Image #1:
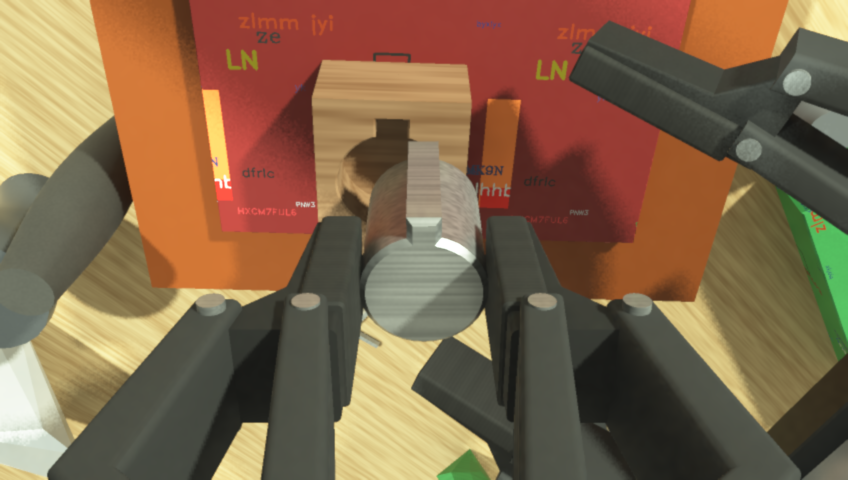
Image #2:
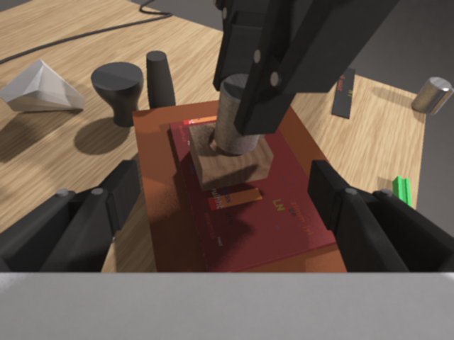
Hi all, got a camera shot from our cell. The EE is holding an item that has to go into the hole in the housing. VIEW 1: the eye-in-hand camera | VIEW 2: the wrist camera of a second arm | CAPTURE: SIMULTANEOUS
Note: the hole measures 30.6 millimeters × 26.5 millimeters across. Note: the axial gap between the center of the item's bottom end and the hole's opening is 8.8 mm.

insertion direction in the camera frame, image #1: [0.00, -0.57, 0.82]
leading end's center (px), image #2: [235, 139]
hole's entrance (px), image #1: [390, 184]
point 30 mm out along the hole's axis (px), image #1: [386, 256]
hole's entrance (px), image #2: [229, 140]
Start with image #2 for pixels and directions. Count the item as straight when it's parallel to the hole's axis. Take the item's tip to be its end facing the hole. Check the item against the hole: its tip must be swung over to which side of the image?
Right
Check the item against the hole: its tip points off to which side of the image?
Left
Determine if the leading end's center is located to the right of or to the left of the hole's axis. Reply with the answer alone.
right
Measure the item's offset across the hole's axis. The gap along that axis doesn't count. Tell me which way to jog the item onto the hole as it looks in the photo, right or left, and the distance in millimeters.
Left, 3.2 millimeters
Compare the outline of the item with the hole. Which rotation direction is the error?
Counterclockwise
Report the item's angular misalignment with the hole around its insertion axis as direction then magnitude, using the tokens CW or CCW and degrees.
CCW 2.0
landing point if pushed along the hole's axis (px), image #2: [233, 149]
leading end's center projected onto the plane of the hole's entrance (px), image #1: [423, 185]
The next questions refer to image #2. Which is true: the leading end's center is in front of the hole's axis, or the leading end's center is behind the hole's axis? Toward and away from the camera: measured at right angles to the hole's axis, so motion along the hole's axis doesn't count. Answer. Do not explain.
in front
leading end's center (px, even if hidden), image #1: [423, 204]
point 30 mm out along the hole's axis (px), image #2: [234, 102]
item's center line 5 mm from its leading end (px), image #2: [236, 133]
